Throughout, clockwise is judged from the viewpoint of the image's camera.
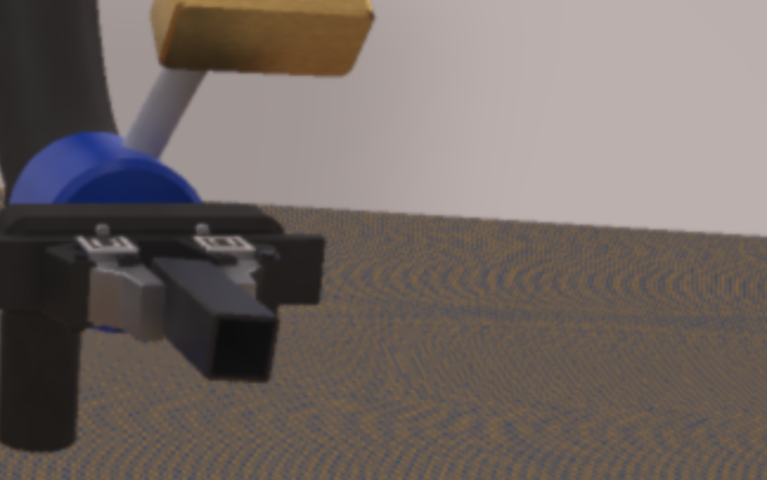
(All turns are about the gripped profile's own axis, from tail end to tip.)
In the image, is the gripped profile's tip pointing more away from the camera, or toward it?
Toward
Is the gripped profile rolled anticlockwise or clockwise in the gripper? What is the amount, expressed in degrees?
Clockwise, 5°
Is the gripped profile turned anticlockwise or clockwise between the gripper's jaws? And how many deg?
Clockwise, 5°
